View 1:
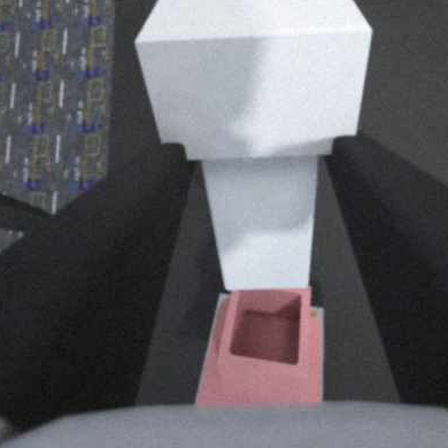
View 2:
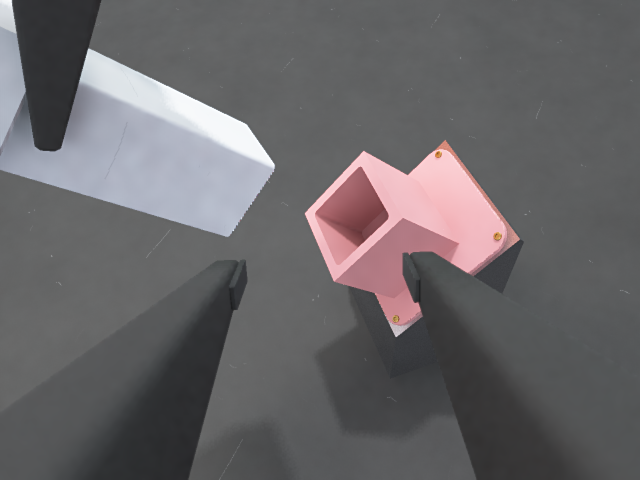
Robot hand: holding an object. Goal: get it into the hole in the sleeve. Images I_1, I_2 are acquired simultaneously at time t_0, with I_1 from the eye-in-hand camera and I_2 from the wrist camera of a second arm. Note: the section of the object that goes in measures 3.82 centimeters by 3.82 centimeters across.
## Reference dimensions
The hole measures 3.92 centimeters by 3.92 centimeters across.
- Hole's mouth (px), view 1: (267, 322)
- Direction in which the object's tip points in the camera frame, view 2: [0.71, 0.24, 0.66]
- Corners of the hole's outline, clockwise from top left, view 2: (360, 164), (390, 217), (337, 267), (313, 213)
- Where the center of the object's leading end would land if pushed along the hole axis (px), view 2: (342, 221)
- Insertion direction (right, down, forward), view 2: [0.71, 0.25, 0.66]
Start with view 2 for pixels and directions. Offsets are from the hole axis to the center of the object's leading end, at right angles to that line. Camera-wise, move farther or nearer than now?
Nearer
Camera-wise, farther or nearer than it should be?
Farther
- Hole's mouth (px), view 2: (349, 215)
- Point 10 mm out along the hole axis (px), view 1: (266, 314)
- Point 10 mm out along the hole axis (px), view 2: (335, 209)
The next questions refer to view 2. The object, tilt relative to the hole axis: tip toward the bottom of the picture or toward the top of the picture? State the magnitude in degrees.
0°
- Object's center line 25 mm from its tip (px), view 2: (188, 160)
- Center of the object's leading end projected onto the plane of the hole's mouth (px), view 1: (268, 313)
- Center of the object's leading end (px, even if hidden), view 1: (265, 251)
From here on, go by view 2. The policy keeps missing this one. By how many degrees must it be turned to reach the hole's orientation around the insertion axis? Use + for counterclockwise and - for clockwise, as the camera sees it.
-10°
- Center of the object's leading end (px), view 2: (238, 179)
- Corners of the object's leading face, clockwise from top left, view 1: (230, 221), (297, 219), (305, 286), (227, 288)
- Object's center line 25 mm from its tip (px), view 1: (263, 220)
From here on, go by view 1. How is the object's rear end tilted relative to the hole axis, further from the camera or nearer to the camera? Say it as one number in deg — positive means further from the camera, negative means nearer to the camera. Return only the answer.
0
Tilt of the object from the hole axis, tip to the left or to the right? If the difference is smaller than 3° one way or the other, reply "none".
none
